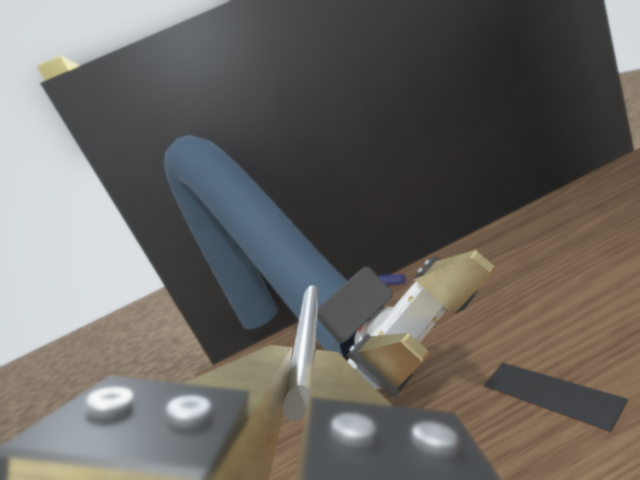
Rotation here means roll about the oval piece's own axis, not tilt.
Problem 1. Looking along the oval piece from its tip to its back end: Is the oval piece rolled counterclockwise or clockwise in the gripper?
Counterclockwise
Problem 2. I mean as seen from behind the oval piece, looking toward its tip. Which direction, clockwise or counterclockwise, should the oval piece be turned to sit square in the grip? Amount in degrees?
Counterclockwise, 14°
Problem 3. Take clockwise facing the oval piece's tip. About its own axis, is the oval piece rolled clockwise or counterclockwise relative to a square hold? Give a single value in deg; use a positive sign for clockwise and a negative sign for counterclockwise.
-14
